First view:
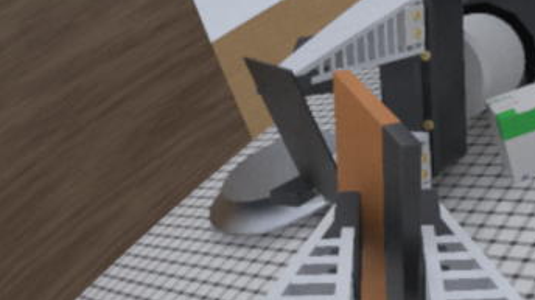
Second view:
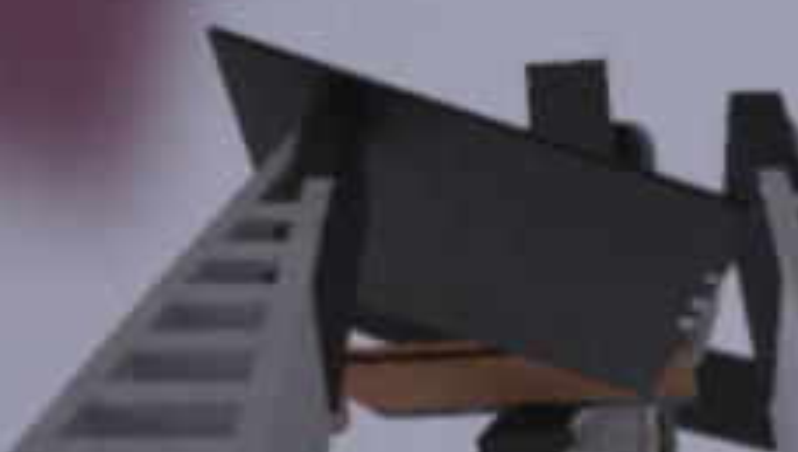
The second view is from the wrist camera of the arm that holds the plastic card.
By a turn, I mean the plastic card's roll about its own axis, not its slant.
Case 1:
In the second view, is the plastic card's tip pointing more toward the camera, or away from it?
away
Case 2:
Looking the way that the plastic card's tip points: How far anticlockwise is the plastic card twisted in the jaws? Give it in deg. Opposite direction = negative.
-19
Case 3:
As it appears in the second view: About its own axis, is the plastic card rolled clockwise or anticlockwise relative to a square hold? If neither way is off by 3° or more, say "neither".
clockwise
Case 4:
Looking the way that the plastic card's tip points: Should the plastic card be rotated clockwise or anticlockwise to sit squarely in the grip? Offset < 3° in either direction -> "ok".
anticlockwise
